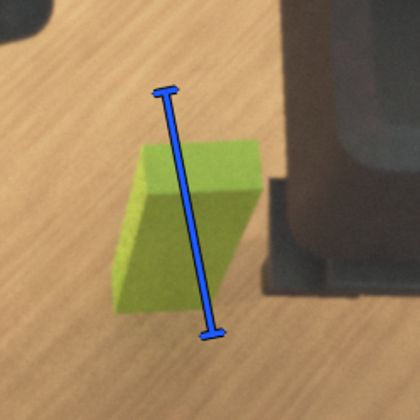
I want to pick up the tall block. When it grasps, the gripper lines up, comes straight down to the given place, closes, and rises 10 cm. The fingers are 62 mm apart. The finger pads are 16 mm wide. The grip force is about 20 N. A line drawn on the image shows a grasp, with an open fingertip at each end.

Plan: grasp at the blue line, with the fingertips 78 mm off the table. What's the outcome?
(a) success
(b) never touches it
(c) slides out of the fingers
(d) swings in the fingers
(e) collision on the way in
a
